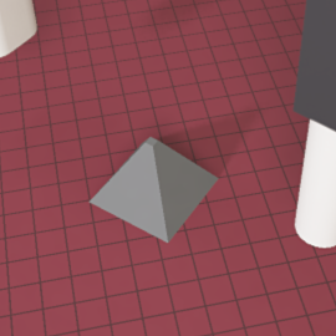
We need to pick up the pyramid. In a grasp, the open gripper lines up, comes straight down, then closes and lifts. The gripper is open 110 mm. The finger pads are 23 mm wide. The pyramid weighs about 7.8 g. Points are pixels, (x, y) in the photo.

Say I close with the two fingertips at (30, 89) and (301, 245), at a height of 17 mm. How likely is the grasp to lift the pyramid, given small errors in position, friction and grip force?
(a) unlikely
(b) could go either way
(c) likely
b
